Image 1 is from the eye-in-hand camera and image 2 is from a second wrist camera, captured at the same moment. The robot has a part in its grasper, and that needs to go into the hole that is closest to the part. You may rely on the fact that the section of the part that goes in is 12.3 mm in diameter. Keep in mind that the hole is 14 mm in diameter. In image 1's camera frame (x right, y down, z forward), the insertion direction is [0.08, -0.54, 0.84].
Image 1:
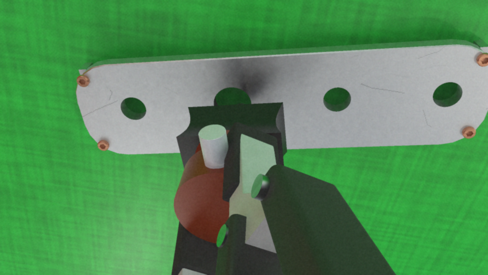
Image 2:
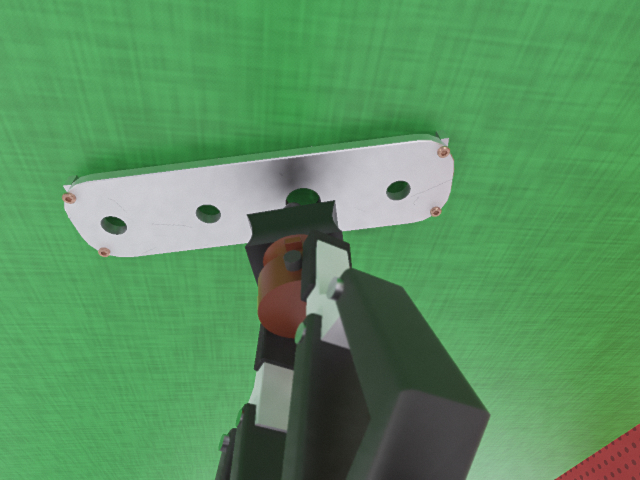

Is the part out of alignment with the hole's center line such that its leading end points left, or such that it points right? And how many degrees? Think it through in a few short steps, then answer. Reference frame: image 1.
Leading end at (242, 111)
50 mm back along its center line: (222, 210)
If it were straight, that would be at (227, 205)
The difference has a component of 3.6 px left
At about 3.75 px/mm, that's 3.6 / 3.75 = 1.0 mm
Its tail end leans asin(1.0 / 50) = 1° that way, so its leading end points right
=> right, 1°
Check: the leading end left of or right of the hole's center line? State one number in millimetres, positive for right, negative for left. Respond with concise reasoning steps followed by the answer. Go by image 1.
Leading end at (242, 111), hole at (232, 104)
Gap along the axis ≈ 4.6 mm
Pushed straight in, it lands at (243, 105)
Its miss has a component of 10.8 px right
Scale that way ≈ 2.72 px/mm
Offset = 10.8 / 2.72 = 4.0 mm
=> 4.0
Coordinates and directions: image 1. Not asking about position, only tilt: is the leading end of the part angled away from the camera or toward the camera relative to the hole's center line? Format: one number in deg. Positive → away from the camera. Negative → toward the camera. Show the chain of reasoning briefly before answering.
If it were straight, the part would be seen about 30° from end-on
It's seen about 33° from end-on
Its tail end leans 33 - 30 = 3° away from the camera, so its leading end points toward the camera
=> -3
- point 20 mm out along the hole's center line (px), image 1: (226, 133)
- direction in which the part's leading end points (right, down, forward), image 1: [0.10, -0.57, 0.82]
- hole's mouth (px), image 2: (303, 202)
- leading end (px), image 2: (293, 209)
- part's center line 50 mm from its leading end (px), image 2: (302, 310)
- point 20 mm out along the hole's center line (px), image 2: (305, 236)
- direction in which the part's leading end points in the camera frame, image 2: [-0.10, -0.65, 0.75]
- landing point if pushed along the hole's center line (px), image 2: (293, 202)
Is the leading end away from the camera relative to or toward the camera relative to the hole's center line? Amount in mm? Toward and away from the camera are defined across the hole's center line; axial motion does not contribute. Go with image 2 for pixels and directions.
toward, 0.3 mm
